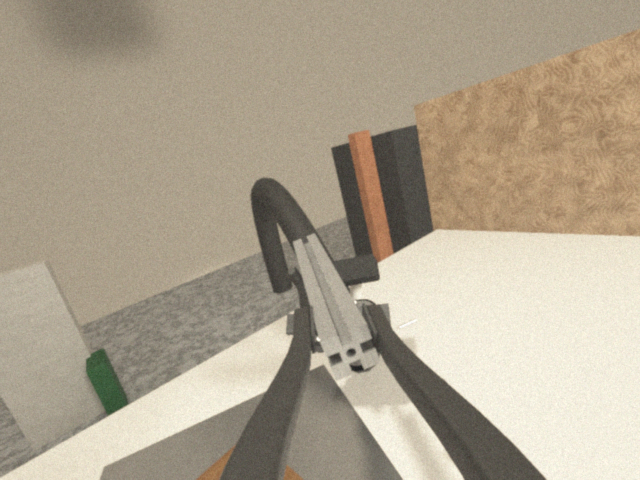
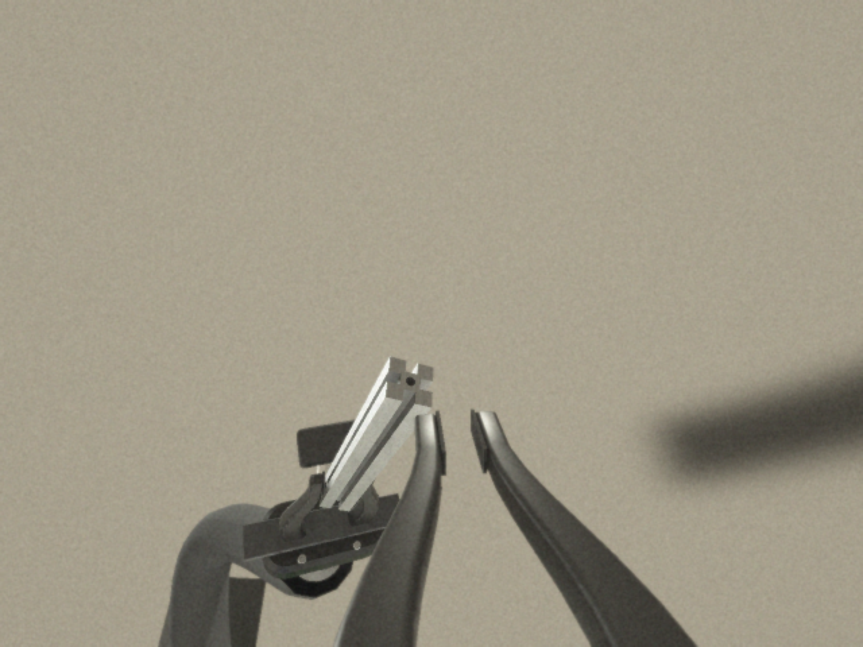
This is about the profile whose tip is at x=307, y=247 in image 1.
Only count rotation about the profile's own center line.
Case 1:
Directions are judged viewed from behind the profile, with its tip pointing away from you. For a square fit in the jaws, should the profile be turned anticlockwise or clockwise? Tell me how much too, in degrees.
clockwise, 19°
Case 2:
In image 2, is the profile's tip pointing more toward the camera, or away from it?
toward
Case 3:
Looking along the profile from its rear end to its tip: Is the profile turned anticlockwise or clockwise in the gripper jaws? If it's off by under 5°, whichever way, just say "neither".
anticlockwise
